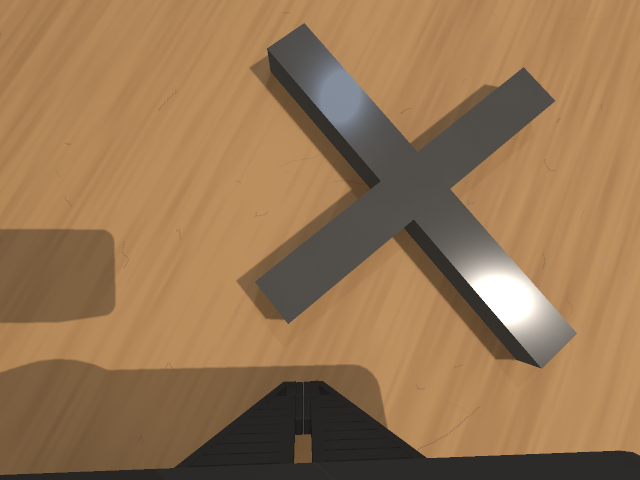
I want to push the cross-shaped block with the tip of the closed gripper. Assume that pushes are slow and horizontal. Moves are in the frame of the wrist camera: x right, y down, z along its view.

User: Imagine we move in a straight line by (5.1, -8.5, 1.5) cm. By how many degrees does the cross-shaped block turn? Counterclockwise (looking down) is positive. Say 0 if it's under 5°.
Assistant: 0
